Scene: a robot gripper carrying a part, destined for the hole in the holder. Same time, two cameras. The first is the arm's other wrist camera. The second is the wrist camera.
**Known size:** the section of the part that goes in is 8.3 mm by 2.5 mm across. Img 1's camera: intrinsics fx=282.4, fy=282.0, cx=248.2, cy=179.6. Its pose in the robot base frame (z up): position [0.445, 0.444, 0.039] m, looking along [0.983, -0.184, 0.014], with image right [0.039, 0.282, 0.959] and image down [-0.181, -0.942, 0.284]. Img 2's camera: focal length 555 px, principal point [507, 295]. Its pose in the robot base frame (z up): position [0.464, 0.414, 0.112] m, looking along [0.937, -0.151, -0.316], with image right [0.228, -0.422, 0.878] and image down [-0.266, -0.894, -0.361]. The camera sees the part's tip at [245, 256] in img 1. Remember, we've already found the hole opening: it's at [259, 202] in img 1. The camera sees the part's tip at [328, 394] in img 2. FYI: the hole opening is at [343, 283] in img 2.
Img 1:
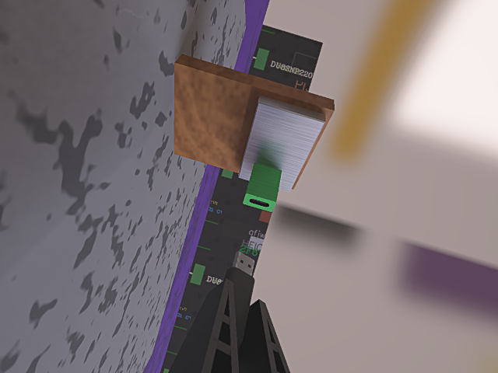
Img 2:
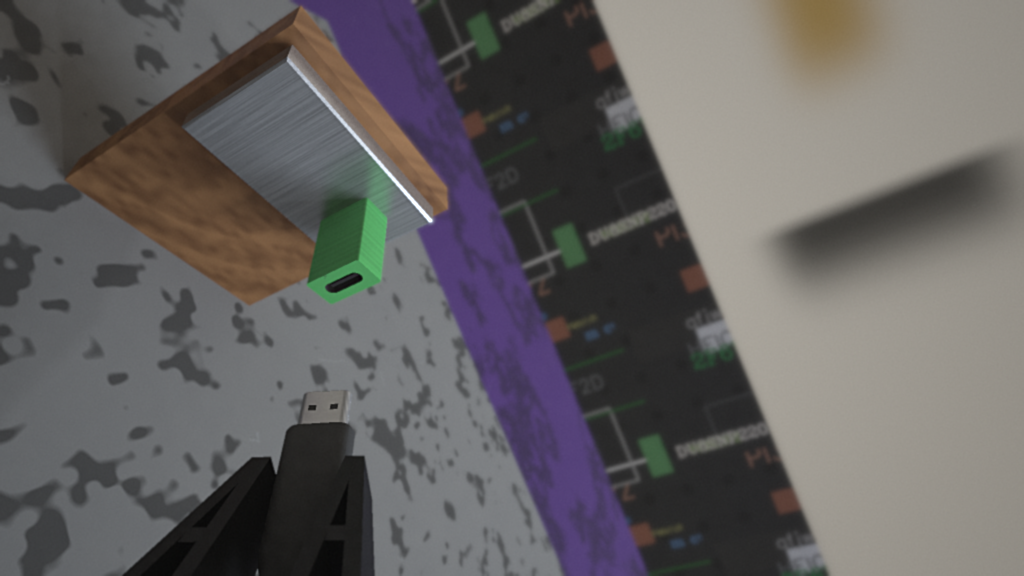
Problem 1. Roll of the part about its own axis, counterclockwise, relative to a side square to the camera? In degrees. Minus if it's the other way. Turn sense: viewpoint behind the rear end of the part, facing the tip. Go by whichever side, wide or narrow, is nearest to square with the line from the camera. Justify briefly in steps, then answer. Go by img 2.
Across its tip, its midline runs from [304, 395] to [351, 392]
Square to the camera, that would run from [303, 391] to [352, 396]
So it's rolled about 19° counterclockwise
Answer: 19

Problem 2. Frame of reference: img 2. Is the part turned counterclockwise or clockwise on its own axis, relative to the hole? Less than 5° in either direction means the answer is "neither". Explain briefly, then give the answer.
Across its tip, its midline runs from [304, 395] to [351, 392]
Matched to the hole, that would run from [310, 400] to [346, 387]
So it's rolled about 28° clockwise
Answer: Clockwise

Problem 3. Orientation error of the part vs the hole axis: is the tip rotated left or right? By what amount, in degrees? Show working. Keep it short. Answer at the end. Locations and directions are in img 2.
Tip at [328, 394]
20 mm back along its center line: [307, 508]
If it were straight, that would be at [309, 508]
The difference has a component of 2.4 px left
At about 6.94 px/mm, that's 2.4 / 6.94 = 0.3 mm
Its rear end leans asin(0.3 / 20) = 1° that way, so its tip points right
Answer: 1° right

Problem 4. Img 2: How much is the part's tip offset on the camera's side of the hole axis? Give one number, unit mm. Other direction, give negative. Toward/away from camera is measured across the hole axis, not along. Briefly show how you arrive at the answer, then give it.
Img 2: tip at [328, 394], hole at [343, 283]
Img 1: tip at [245, 256], hole at [259, 202]
Let g be the gap along the axis, d the offset away from img 2's camera, and s the offset to the right in img 2
s ≈ 0.3 mm
In img 2 it looks 19.6 mm out along the axis: 0.75 g + 0.66 d = 19.6
In img 1 it looks -0.5 mm across the axis (right is positive): -0.79 d + 0.62 s = -0.5
Solving: g = 25.4 mm, d = 0.9 mm
Answer: -0.9
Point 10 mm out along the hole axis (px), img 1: [254, 221]
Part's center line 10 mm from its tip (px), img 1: [239, 282]
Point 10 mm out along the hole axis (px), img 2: [337, 321]
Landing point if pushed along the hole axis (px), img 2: [345, 286]
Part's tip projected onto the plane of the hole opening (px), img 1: [257, 203]
